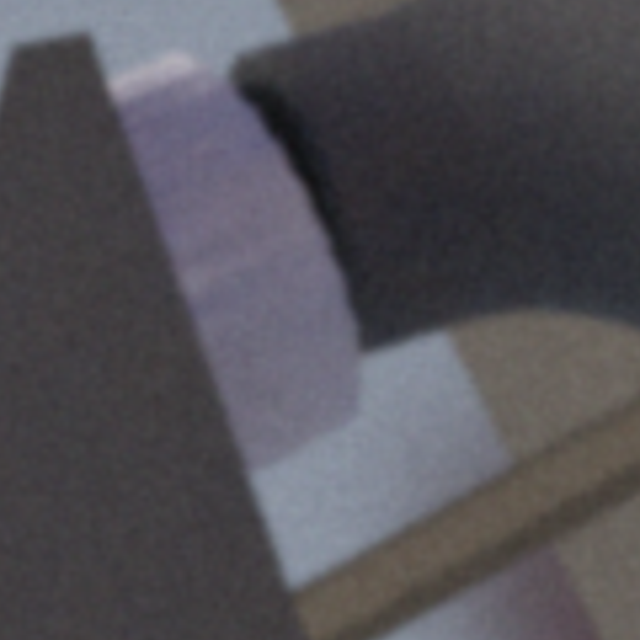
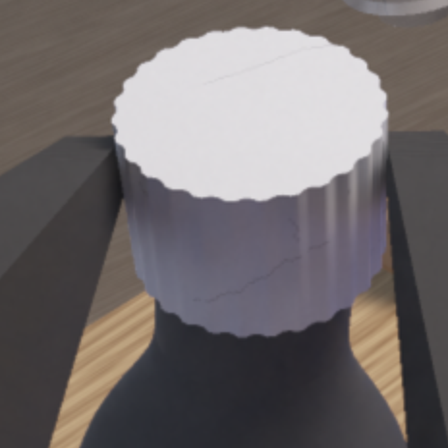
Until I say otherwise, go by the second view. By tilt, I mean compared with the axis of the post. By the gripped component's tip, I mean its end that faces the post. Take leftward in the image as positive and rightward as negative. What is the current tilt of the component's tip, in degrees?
-5°
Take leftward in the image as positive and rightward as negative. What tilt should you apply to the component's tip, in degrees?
5°
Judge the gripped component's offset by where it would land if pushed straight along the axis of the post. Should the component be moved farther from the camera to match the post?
Yes
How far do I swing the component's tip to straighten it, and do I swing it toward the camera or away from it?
6°, toward the camera
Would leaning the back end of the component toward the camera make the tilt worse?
Yes
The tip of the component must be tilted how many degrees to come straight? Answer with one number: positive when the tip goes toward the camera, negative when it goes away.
+6°
